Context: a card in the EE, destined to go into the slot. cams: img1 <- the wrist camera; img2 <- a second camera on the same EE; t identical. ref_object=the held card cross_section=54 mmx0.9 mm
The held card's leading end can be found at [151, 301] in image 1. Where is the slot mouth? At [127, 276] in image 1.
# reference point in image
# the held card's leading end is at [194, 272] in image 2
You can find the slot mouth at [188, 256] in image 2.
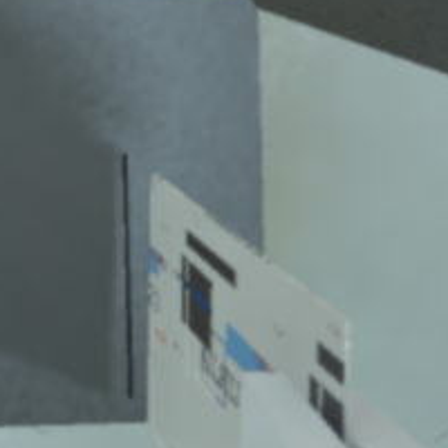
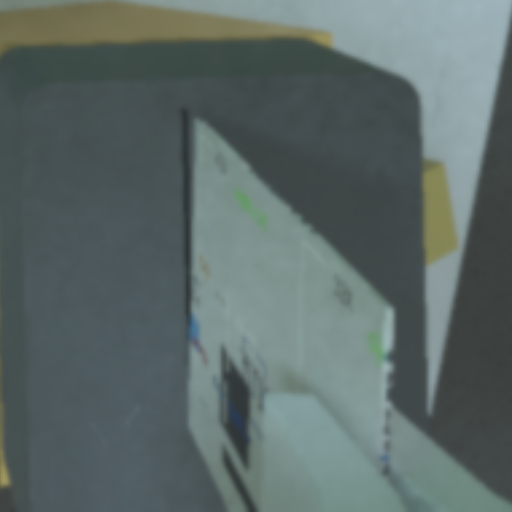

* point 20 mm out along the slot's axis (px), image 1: [149, 310]
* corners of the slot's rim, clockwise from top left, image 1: [122, 158], [127, 158], [133, 393], [128, 393]
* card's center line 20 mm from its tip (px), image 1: [181, 337]
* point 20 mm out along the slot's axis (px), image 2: [221, 295]
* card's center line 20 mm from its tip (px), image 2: [223, 317]
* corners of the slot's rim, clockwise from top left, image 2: [181, 115], [187, 115], [195, 397], [188, 398]
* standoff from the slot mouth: 11.8 mm
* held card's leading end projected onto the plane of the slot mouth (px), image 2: [176, 250]
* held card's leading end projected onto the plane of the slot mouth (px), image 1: [137, 281]
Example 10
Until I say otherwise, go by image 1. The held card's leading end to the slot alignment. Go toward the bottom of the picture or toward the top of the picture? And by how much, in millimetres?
1.2 mm up
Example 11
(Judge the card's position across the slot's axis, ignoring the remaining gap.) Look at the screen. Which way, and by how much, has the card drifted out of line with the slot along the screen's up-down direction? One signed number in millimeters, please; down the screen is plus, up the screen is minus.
+1.2 mm
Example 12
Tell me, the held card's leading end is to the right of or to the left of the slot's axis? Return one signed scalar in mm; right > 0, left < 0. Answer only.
2.2
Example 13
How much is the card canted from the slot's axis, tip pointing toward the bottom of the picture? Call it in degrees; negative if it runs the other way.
1
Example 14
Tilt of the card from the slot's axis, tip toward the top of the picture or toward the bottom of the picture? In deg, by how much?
1 deg down
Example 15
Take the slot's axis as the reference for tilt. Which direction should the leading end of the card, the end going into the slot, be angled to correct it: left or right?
right
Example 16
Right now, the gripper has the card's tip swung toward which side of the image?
Left
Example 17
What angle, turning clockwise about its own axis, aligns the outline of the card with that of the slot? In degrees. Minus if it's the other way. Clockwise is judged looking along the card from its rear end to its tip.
-3
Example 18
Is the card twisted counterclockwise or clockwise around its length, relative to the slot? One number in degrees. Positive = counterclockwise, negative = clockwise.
-3
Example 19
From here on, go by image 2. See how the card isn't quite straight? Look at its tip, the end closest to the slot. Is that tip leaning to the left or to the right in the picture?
Right
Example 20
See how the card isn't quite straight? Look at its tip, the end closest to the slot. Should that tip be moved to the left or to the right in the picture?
Left
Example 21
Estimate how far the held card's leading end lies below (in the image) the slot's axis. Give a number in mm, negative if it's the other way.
-1.2
